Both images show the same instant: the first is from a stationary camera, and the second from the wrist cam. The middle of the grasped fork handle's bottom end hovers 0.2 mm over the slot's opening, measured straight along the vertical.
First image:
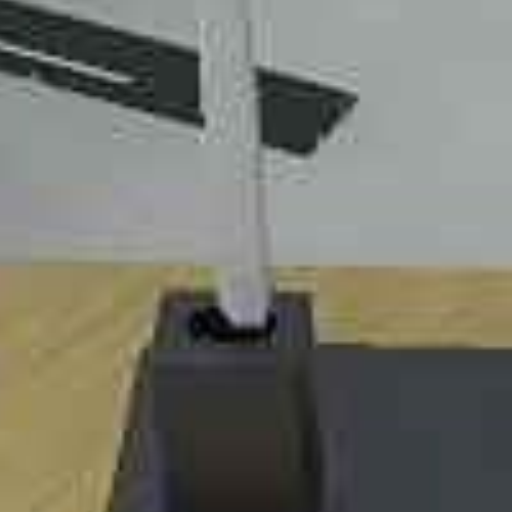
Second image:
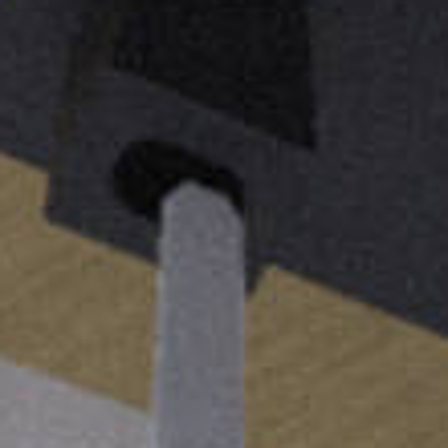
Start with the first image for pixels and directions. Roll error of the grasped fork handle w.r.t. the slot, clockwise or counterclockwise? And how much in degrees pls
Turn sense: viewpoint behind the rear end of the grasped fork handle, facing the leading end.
0.0°
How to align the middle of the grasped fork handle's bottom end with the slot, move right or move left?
Left
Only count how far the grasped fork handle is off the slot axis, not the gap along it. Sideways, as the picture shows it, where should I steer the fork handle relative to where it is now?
Further left
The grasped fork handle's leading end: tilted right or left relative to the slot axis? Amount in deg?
0.1° left
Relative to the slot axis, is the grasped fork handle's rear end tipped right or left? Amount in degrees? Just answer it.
0.1° right
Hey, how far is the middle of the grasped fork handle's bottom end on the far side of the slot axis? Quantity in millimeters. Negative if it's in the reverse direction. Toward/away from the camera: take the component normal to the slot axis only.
0.1
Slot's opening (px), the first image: (230, 324)
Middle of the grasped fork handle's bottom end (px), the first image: (247, 322)
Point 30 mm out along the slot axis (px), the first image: (217, 166)
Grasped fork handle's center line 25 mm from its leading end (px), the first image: (237, 190)
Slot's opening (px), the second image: (179, 190)
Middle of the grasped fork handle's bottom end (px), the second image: (204, 197)
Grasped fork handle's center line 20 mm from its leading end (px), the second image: (201, 300)
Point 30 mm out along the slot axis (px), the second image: (171, 352)
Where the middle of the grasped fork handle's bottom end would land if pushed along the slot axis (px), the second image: (204, 196)
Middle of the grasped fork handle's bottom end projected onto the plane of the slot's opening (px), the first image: (247, 322)
